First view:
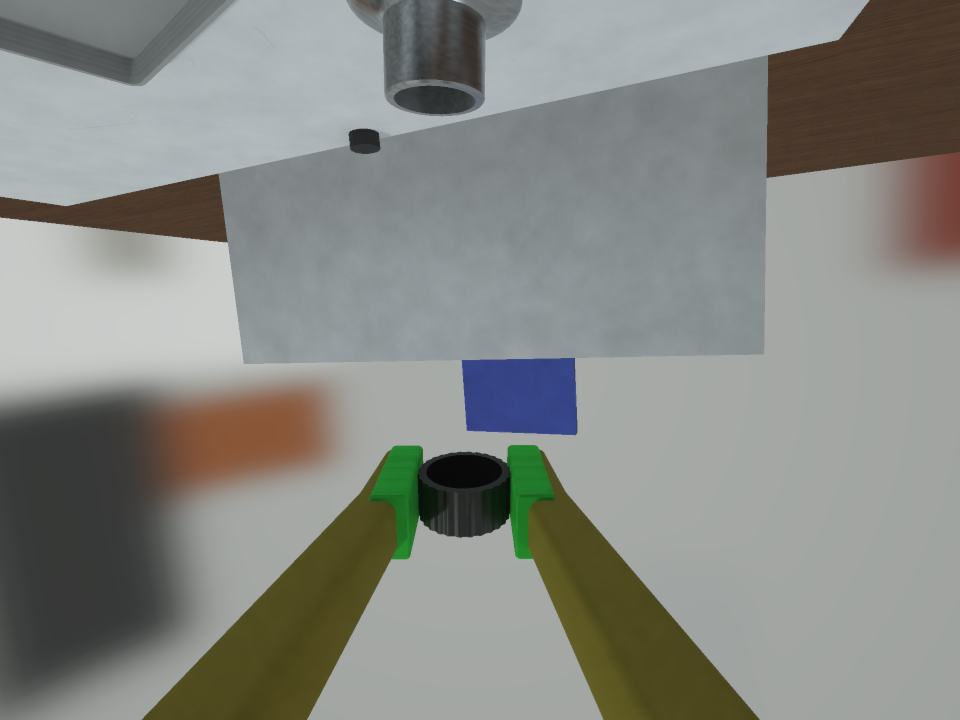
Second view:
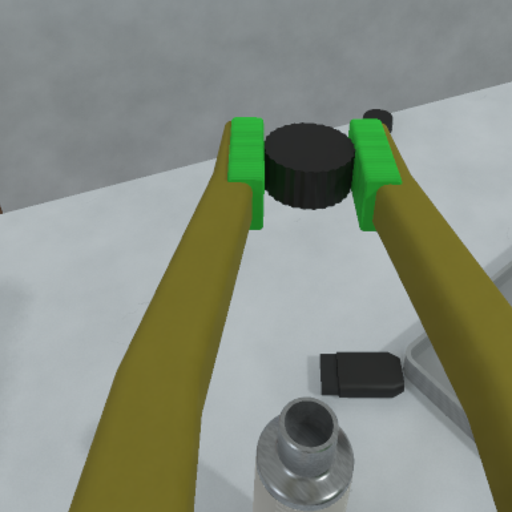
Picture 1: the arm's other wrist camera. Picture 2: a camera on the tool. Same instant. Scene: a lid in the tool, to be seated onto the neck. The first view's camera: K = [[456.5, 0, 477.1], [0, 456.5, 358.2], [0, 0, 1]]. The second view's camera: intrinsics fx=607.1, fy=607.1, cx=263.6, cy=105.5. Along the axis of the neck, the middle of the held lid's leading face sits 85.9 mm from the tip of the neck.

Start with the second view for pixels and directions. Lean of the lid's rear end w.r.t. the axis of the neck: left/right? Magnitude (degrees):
1° left
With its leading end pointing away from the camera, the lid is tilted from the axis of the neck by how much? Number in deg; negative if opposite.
0
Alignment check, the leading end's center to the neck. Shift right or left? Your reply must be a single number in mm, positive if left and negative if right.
-8.3
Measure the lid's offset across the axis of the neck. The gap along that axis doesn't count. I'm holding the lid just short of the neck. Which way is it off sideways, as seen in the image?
Left.
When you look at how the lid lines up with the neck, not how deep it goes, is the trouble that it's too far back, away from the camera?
Yes
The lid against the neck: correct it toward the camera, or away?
toward the camera
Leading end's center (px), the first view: (464, 470)
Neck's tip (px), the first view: (435, 101)
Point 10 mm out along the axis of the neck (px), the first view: (435, 155)
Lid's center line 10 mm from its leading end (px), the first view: (464, 504)
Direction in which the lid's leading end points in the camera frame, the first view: [0.00, -0.98, -0.20]
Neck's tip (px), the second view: (308, 423)
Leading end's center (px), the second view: (306, 182)
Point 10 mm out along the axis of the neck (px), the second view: (311, 403)
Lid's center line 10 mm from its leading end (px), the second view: (308, 152)
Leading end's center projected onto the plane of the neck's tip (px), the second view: (288, 382)
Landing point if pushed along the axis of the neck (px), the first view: (467, 124)
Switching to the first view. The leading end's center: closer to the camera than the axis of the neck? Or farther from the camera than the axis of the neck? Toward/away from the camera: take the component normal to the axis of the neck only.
Farther
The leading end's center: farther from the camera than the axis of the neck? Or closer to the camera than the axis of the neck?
Farther
